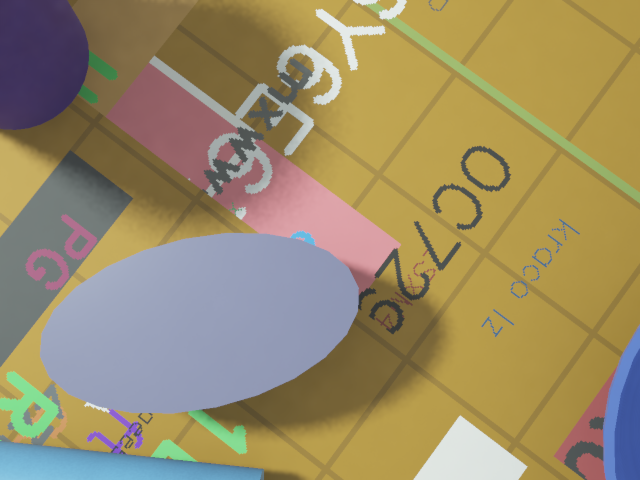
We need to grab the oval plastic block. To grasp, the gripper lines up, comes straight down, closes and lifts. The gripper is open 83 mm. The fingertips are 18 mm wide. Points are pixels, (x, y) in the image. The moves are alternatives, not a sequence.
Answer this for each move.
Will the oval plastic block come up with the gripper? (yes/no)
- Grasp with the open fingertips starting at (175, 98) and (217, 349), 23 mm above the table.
no
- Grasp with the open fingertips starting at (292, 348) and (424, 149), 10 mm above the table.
no
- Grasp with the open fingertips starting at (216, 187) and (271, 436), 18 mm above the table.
yes
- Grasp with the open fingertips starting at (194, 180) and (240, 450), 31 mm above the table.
yes
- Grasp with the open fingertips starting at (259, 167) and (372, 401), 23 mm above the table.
yes
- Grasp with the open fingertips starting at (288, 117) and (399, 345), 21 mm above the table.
no
